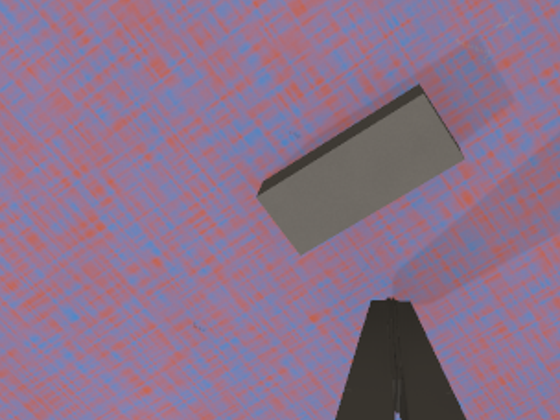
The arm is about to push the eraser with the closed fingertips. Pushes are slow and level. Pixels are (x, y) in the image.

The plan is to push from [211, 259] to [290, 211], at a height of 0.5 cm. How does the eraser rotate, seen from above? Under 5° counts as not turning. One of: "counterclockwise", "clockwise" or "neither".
neither
